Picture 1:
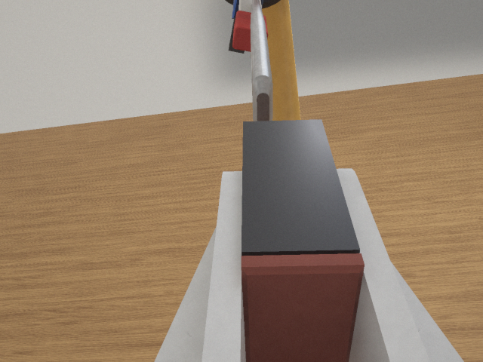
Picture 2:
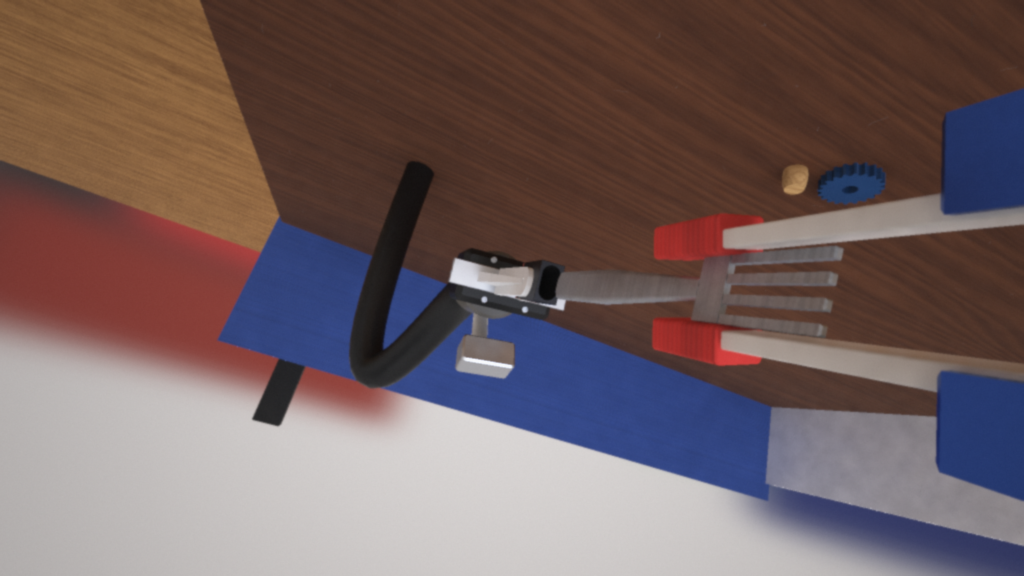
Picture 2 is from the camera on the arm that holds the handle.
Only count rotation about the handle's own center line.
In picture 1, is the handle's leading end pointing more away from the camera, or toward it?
toward
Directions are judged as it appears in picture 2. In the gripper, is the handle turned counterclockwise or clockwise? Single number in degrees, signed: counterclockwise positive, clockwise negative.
-13.1
